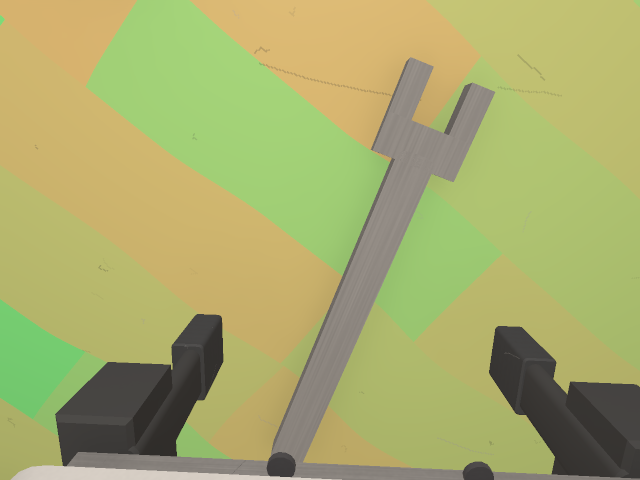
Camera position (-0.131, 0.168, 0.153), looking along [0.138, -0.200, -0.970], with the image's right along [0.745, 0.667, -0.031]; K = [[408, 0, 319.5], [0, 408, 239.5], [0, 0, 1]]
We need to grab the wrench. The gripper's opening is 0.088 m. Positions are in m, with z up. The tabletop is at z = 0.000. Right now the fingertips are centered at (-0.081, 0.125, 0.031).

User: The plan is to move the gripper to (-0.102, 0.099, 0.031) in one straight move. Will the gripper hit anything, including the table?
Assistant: No.

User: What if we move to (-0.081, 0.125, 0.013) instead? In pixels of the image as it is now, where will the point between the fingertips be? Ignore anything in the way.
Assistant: (353, 321)

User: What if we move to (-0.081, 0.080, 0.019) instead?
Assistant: (273, 409)
